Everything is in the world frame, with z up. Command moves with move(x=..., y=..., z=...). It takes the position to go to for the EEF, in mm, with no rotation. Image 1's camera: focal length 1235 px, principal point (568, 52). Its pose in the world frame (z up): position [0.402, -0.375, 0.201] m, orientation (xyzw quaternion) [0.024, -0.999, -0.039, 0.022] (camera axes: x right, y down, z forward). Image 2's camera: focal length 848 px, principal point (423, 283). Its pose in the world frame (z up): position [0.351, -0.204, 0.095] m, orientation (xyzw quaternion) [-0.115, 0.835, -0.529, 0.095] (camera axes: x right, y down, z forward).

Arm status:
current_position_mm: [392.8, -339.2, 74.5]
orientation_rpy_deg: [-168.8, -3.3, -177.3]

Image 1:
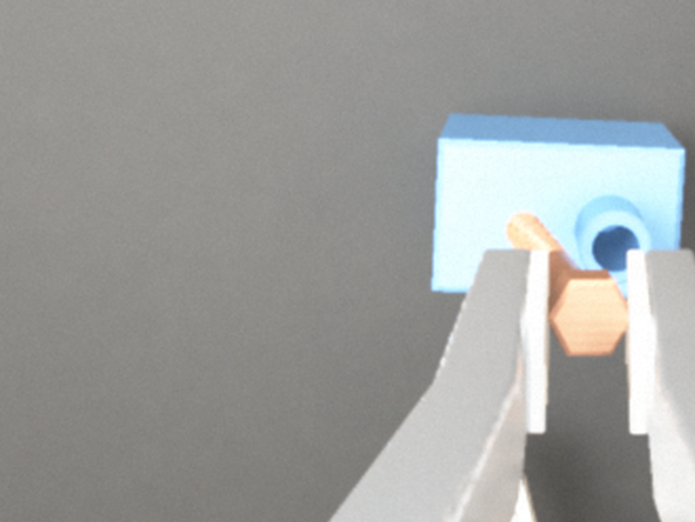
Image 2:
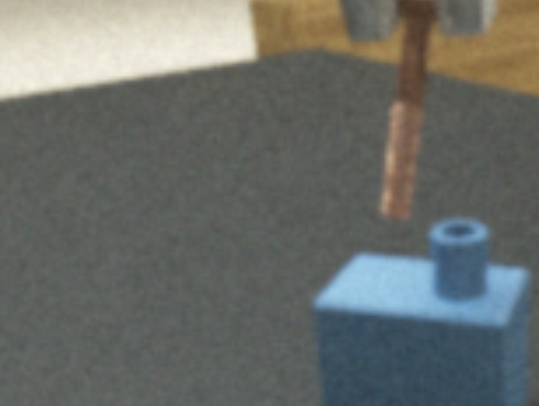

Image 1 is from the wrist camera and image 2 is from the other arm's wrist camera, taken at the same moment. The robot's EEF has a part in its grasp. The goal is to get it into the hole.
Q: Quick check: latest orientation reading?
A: [-168.8, -3.3, -177.3]

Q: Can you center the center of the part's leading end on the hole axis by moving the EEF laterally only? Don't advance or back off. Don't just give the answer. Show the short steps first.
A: Now at [392.8, -339.2, 74.5]
Move by [-12.4, 2.4, 0.0]
x: 392.8 - 12.4 = 380.4
y: -339.2 + 2.4 = -336.8
z: 74.5 + 0.0 = 74.5
So: move(x=380.4, y=-336.8, z=74.5)

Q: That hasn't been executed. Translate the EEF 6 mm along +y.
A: move(x=392.8, y=-333.2, z=74.5)
